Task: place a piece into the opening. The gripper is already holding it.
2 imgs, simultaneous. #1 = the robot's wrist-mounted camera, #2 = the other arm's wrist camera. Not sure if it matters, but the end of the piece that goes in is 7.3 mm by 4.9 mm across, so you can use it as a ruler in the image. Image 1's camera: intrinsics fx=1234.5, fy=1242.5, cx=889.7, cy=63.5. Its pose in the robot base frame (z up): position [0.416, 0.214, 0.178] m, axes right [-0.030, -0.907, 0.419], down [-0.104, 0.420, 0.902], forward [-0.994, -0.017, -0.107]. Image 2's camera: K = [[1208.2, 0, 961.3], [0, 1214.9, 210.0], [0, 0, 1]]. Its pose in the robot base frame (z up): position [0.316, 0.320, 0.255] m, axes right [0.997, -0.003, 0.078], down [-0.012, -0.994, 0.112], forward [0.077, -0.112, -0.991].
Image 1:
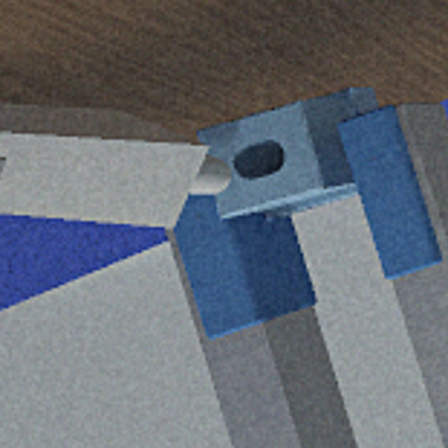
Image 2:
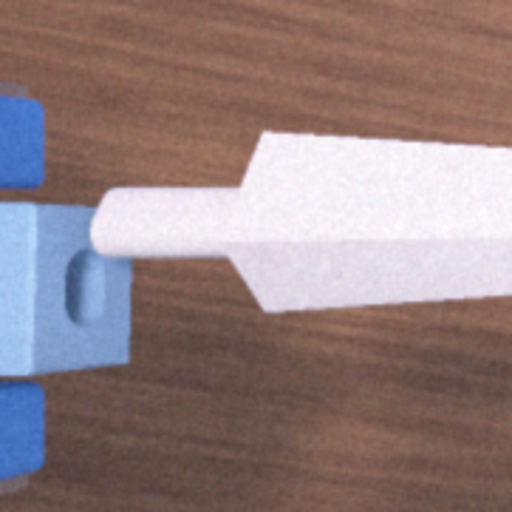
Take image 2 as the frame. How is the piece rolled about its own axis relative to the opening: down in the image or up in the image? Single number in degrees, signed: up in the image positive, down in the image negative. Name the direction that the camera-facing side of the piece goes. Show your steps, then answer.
Across its tip, its midline runs from [95, 252] to [123, 194]
Matched to the opening, that would run from [109, 259] to [110, 185]
So it's rolled about 37° up in the image
=> +37
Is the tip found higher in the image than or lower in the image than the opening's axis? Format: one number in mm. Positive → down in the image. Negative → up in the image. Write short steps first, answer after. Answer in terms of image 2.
Tip at [110, 222], opening at [85, 287]
Gap along the axis ≈ 2.3 mm
Pushed straight in, it lands at [86, 222]
Its miss has a component of 65.1 px up in the image
Scale that way ≈ 10.33 px/mm
Offset = 65.1 / 10.33 = 6.3 mm
=> -6.3
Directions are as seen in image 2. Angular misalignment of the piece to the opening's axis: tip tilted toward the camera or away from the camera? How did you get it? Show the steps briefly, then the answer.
If it were straight, the piece would be seen about 54° from end-on
It's seen about 60° from end-on
Its back end leans 60 - 54 = 6° away from the camera, so its tip points toward the camera
=> Toward
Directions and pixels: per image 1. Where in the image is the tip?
[208, 173]
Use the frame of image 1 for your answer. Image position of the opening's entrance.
[259, 159]
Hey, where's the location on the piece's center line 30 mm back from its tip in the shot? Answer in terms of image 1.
[62, 162]
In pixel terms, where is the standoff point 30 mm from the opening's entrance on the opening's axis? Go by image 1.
[134, 174]
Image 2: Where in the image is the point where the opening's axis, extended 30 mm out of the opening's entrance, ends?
[390, 287]
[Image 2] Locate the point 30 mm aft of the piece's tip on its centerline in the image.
[429, 222]
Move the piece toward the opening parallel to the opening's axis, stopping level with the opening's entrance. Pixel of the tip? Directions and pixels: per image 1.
[216, 172]
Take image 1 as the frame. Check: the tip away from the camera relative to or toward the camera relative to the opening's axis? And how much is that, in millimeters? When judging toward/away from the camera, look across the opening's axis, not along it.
Away, 6.2 mm
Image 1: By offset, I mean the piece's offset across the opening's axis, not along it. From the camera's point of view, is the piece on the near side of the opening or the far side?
The far side.
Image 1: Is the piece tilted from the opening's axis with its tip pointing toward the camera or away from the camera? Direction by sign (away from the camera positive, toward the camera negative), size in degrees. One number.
-1
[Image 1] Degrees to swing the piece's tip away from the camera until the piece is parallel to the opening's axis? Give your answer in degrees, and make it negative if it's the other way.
+1
